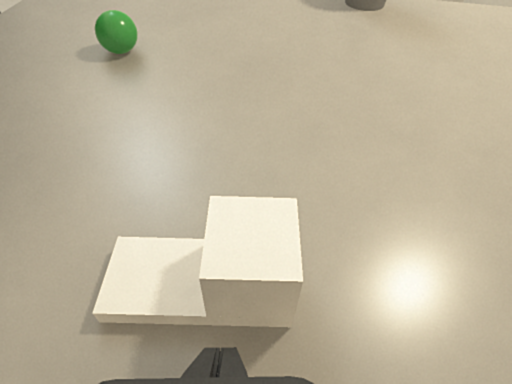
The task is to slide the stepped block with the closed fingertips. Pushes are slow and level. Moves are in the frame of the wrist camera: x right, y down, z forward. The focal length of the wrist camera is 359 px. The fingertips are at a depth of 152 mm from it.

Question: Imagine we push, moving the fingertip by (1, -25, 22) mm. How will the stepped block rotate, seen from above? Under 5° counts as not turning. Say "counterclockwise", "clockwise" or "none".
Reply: none
